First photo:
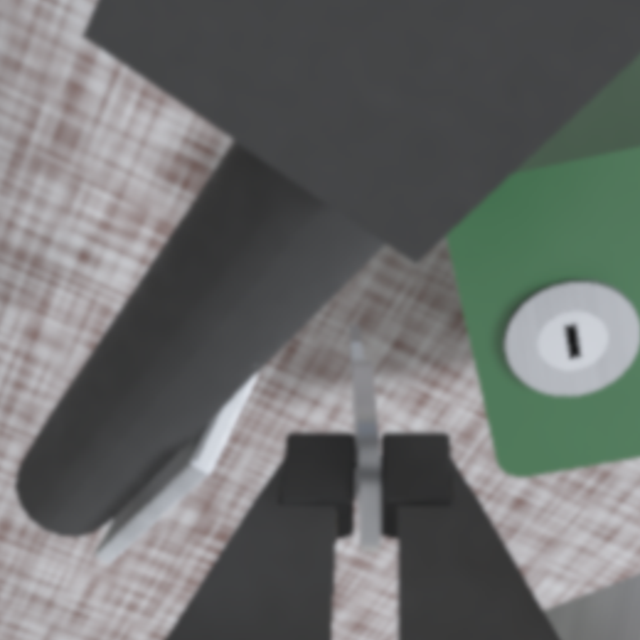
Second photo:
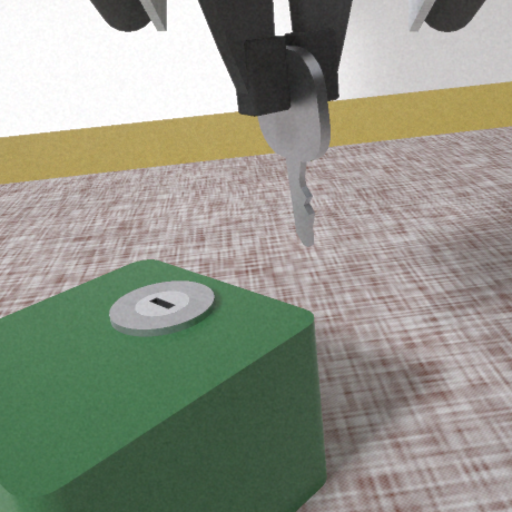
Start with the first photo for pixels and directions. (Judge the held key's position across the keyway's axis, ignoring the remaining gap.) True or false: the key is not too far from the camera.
True

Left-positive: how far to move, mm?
-40.7 mm

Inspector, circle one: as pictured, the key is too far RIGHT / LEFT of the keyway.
Left

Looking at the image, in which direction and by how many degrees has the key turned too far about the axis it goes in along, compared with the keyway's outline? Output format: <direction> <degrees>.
clockwise 13.0

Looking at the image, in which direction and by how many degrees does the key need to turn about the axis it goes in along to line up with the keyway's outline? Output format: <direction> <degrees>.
counterclockwise 13.0

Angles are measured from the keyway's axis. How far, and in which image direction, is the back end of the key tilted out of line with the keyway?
4.3° to the right
